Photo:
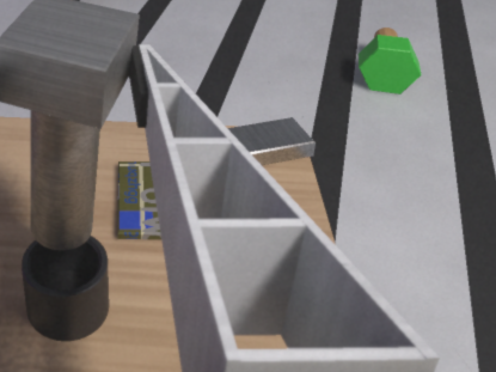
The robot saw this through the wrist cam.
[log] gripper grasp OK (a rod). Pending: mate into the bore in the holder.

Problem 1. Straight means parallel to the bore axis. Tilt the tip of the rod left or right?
Right
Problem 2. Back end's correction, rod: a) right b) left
b
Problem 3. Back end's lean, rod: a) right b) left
a
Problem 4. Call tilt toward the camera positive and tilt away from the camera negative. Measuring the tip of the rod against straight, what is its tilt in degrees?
-4°
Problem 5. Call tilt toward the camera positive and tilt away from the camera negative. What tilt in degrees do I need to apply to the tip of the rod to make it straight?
+4°
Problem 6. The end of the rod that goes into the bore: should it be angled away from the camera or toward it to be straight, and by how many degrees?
Toward the camera, 4°
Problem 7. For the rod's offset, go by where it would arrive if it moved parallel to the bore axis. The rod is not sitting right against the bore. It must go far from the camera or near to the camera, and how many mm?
Near to the camera, by 9.7 mm.
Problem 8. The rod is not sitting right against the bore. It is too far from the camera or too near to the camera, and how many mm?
Too far from the camera, by 9.7 mm.
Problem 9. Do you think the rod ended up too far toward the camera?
No
